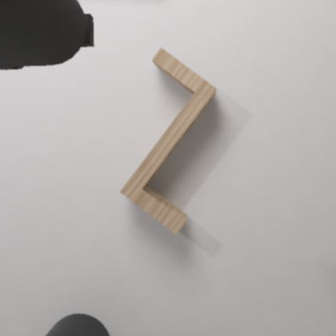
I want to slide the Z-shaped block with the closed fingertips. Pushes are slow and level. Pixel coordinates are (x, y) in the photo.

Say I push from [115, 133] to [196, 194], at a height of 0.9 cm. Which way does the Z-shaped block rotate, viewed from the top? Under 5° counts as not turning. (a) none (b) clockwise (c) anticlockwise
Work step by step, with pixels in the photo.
In the photo, it goes mostly right.
The center of mass is at [170, 140].
The push's line passes below the center of mass.
Pushing right, below the center of mass, turns it counterclockwise.
Answer: c
